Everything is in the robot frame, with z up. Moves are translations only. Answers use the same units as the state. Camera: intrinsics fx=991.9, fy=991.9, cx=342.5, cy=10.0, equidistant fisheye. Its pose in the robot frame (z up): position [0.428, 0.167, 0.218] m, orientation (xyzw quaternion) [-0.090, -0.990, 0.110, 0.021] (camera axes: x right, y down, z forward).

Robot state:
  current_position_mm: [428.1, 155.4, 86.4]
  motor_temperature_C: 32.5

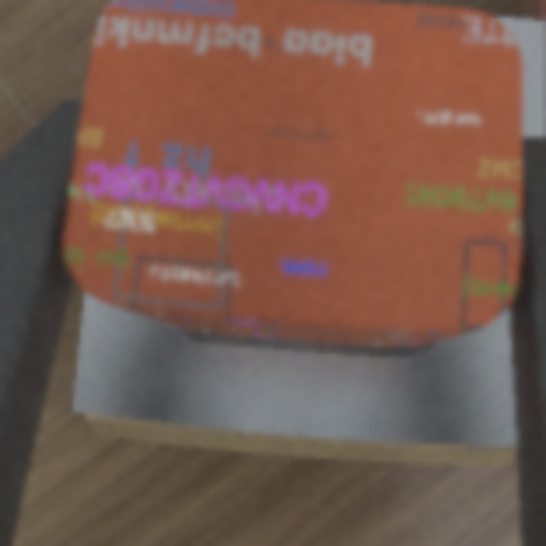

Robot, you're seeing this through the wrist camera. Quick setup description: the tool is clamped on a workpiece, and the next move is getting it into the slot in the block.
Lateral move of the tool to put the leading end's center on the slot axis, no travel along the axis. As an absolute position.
[428.1, 155.8, 86.4]

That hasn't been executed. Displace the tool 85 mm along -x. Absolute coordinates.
[343.1, 155.4, 86.4]
